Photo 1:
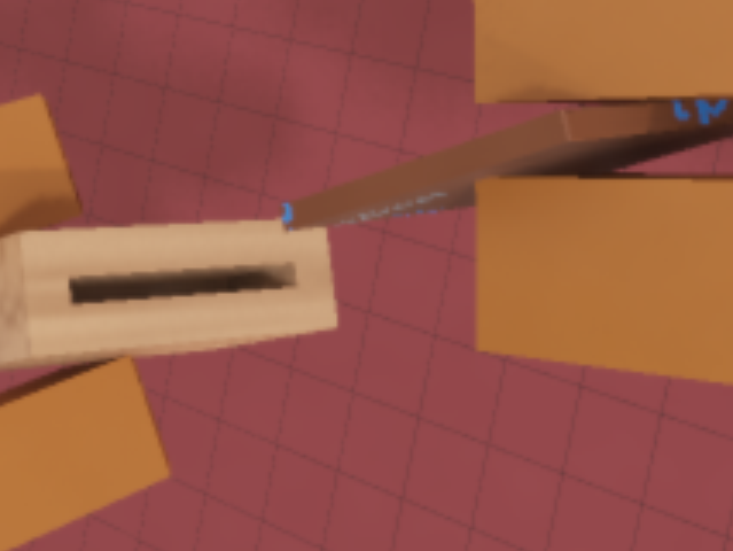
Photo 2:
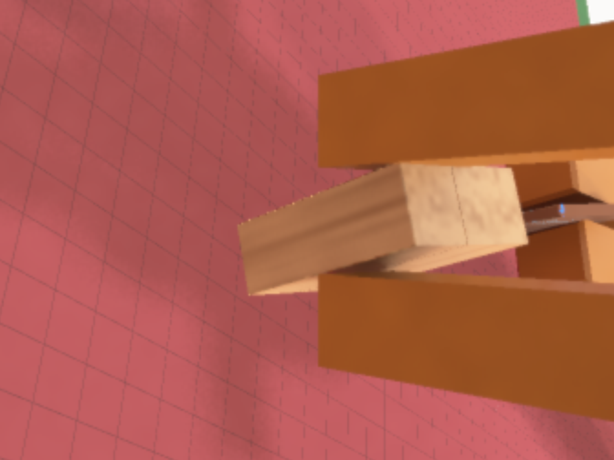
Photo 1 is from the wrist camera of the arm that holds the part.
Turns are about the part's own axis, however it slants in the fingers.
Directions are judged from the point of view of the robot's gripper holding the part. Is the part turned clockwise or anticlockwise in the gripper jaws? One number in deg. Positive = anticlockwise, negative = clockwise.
+4
